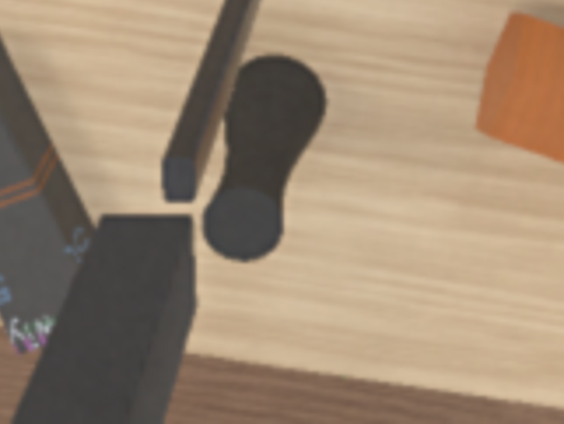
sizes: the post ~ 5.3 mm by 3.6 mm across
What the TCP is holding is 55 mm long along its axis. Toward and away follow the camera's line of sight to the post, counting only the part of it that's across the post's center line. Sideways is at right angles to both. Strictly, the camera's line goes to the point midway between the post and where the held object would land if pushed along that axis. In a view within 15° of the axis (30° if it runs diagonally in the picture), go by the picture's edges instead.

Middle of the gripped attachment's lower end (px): (149, 260)
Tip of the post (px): (178, 179)
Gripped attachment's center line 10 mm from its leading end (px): (119, 345)
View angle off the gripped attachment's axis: 41°
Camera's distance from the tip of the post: 14.3 cm
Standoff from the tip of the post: 11.6 mm
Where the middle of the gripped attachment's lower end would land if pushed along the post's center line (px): (178, 179)
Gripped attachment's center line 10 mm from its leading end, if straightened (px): (119, 345)
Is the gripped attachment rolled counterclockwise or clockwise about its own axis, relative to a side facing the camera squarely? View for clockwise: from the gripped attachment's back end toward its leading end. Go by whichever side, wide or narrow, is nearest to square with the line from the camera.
Counterclockwise
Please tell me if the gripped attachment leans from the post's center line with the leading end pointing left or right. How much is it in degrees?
0°
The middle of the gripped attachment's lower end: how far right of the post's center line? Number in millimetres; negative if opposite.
0.0
